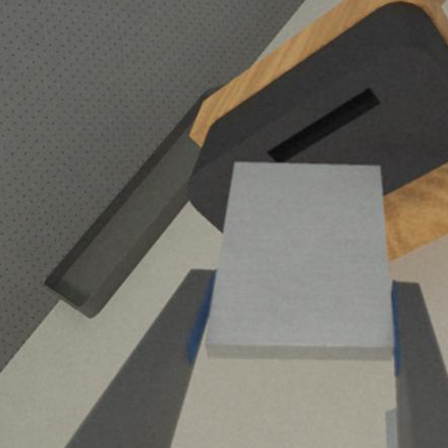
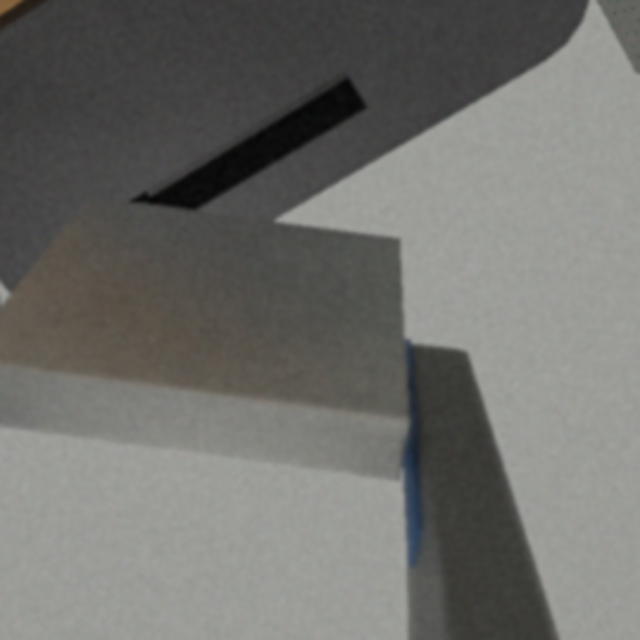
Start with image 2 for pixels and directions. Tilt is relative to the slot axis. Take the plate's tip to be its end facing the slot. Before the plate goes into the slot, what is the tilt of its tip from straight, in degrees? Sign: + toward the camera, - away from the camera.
-4°
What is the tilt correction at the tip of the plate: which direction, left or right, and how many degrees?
Left, 3°
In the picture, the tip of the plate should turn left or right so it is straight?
left
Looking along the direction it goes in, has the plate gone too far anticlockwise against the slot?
No
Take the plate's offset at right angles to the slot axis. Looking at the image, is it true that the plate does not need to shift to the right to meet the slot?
Yes
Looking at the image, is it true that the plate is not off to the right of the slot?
No
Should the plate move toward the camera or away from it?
toward
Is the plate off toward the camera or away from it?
away
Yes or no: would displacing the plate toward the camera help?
Yes
